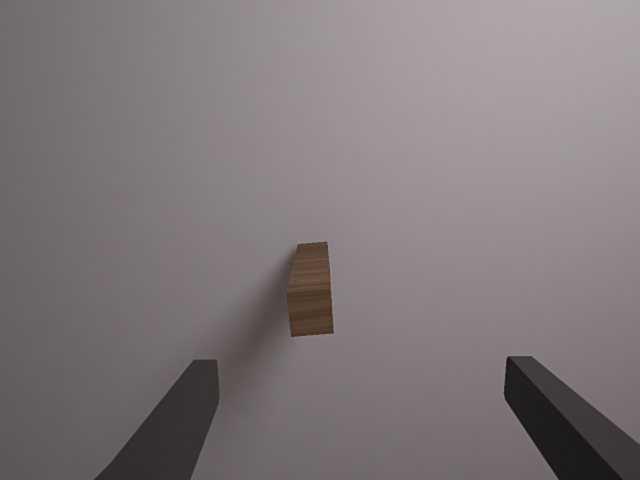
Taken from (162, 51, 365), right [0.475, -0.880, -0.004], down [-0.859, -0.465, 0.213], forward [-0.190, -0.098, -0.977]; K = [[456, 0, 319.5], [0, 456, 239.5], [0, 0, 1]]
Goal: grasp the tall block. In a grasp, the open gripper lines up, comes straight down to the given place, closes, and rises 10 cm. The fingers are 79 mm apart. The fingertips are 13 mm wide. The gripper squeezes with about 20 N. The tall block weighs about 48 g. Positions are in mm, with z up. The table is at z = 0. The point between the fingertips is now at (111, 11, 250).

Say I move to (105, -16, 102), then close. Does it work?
No.
